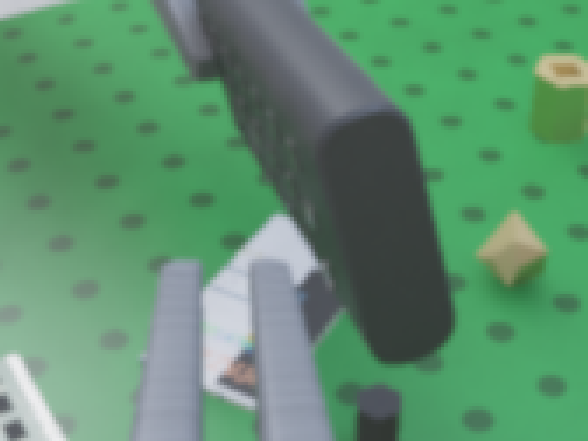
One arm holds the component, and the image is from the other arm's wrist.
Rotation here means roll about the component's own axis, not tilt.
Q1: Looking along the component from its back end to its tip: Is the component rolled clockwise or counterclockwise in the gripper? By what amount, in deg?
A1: Clockwise, 12°
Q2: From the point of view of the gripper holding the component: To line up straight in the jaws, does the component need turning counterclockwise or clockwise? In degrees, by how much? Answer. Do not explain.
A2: Counterclockwise, 12°
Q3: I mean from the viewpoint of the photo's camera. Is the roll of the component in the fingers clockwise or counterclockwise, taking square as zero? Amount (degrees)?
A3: Counterclockwise, 12°
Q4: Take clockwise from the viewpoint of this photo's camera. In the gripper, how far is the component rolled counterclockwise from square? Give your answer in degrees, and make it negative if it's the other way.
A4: 12
